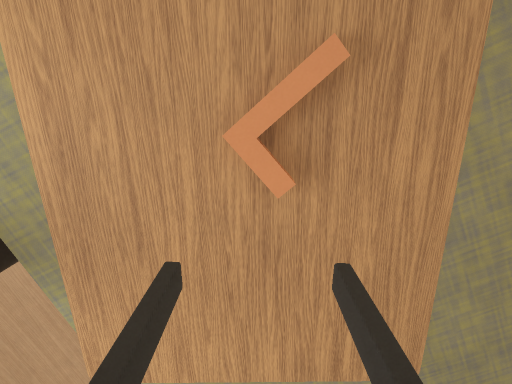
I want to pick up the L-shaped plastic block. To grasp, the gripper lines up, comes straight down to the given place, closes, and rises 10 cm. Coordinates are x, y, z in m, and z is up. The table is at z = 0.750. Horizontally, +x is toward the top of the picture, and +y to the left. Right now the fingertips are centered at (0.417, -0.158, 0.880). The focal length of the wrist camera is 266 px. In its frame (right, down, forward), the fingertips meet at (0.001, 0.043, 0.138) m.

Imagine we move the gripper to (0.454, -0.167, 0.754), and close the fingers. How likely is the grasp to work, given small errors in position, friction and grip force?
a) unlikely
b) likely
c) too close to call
b

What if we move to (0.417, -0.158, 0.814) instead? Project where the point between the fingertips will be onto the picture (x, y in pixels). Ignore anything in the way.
(257, 224)

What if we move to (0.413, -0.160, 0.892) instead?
(261, 296)

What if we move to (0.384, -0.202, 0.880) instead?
(337, 327)

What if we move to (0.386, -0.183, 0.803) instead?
(288, 254)

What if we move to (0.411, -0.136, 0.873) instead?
(217, 277)

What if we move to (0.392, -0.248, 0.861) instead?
(405, 293)

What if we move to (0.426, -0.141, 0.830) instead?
(232, 220)
